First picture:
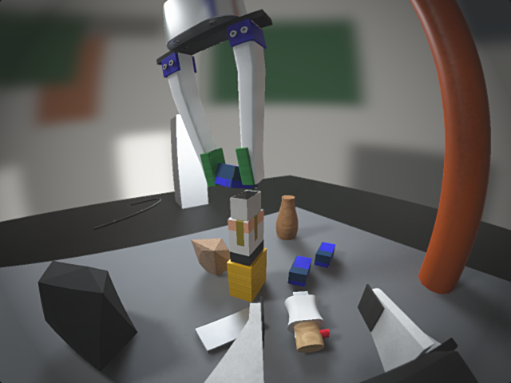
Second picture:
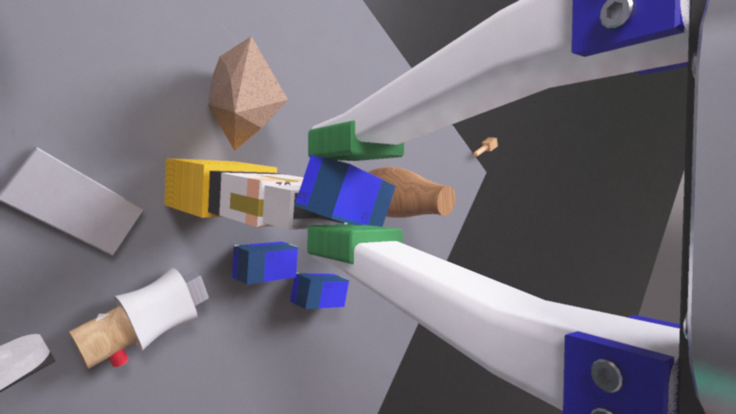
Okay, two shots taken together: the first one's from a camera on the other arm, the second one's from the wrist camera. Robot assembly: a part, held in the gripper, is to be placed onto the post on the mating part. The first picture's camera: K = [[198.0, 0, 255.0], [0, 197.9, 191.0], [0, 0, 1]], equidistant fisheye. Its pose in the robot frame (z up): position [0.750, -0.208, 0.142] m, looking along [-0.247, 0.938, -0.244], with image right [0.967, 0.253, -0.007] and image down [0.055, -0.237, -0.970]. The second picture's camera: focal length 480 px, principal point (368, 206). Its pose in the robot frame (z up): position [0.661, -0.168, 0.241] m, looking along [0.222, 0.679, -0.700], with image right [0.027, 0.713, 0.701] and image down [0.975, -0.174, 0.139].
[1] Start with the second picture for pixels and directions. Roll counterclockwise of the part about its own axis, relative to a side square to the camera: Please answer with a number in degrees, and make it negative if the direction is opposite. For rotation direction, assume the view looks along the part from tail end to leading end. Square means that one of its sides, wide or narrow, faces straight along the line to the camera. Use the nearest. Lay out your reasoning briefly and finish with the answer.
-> Across its leading end, its midline runs from (321, 213) to (337, 165)
Square to the camera, that would run from (322, 213) to (337, 165)
So it's rolled about 2° clockwise
So: -2

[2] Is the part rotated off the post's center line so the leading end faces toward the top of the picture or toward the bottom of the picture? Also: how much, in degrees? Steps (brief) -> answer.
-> Leading end at (329, 189)
10 mm back along its center line: (351, 196)
If it were straight, that would be at (348, 192)
The difference has a component of 2.6 px toward the bottom of the picture
At about 2.81 px/mm, that's 2.6 / 2.81 = 0.9 mm
Its tail end leans asin(0.9 / 10) = 5° that way, so its leading end points toward the top of the picture
So: 5 deg up

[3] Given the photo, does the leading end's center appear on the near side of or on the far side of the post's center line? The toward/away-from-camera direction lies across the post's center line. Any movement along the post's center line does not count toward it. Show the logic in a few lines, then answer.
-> The second picture: leading end at (329, 189), post at (320, 209)
The first picture: leading end at (236, 186), post at (246, 194)
Let g be the gap along the axis, d the offset away from the second picture's camera, and s the offset downward in the second picture
s ≈ -7.8 mm
In the second picture it looks 1.6 mm out along the axis: 0.64 g + 0.76 d + 0.03 s = 1.6
In the first picture it looks 7.0 mm out along the axis: 0.97 g + 0.21 d - 0.15 s = 7.0
Solving: g = 6.7 mm, d = -3.2 mm
So: near side

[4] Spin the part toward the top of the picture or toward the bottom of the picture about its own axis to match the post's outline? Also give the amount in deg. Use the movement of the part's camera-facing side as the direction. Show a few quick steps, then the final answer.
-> Across its leading end, its midline runs from (321, 213) to (337, 165)
Matched to the post, that would run from (325, 214) to (334, 164)
So it's rolled about 14° toward the top of the picture
So: 14 deg down

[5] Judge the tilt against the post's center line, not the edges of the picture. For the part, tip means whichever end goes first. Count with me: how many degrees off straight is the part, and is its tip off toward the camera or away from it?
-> 12 degrees, toward the camera.

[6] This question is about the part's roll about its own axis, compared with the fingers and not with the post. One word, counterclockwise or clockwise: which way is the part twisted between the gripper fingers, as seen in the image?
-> clockwise
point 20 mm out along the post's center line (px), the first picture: (246, 170)
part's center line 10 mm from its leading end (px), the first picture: (238, 174)
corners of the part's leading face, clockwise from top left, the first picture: (214, 183), (241, 184), (256, 189), (230, 188)
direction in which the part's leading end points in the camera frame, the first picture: [-0.18, 0.98, 0.12]
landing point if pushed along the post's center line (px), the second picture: (318, 187)
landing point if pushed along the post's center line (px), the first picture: (236, 194)
